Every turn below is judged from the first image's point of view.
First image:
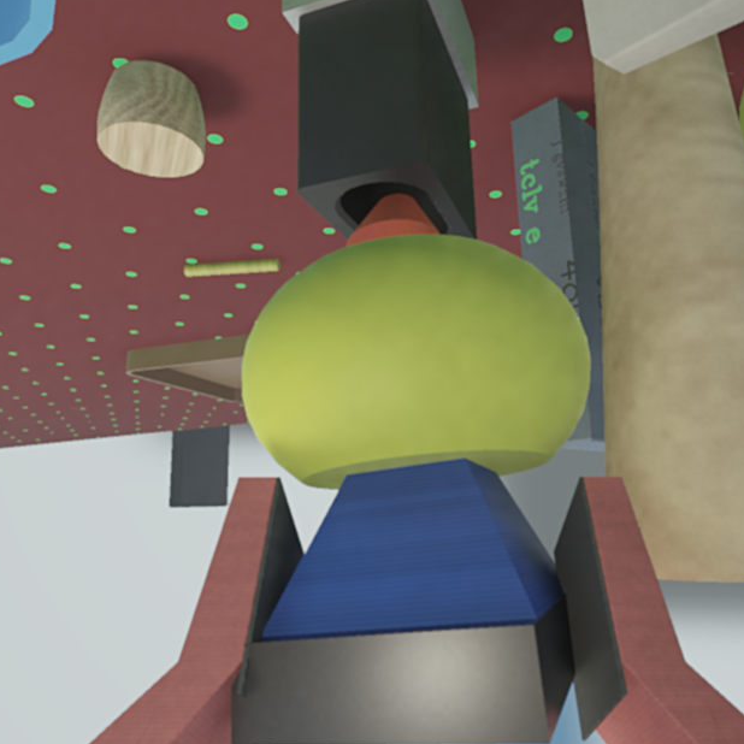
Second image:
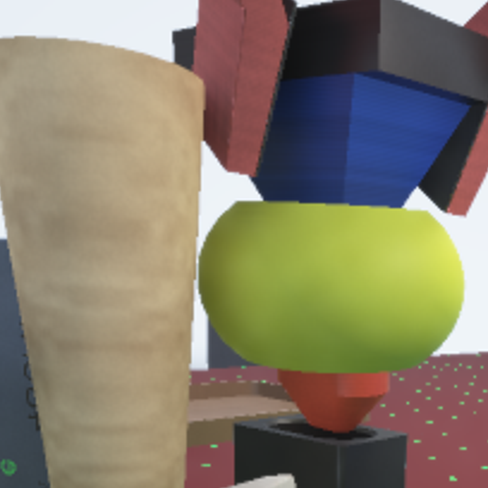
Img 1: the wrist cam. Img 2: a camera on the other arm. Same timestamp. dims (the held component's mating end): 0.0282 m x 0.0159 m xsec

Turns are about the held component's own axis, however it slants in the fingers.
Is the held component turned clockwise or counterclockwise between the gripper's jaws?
Counterclockwise
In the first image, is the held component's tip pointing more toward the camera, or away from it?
Away
